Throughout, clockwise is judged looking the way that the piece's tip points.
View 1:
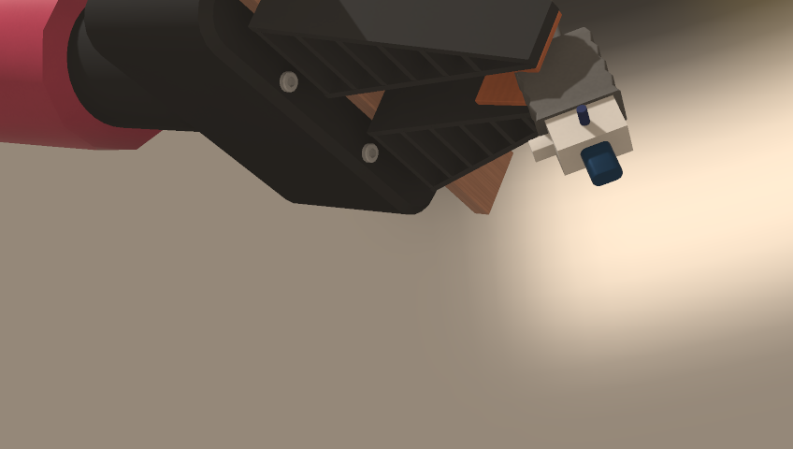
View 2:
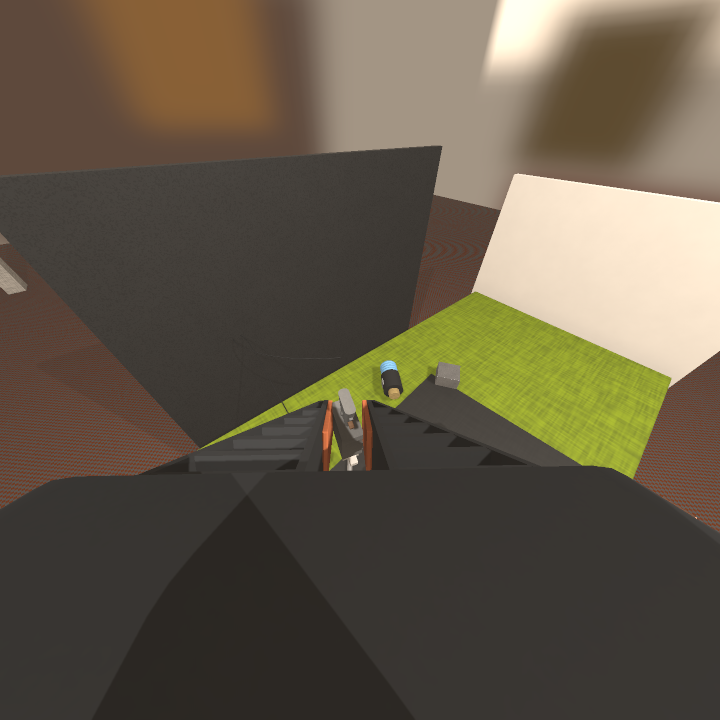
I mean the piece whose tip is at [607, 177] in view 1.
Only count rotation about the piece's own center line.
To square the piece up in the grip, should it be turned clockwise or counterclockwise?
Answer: Clockwise
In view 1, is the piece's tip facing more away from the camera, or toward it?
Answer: Toward
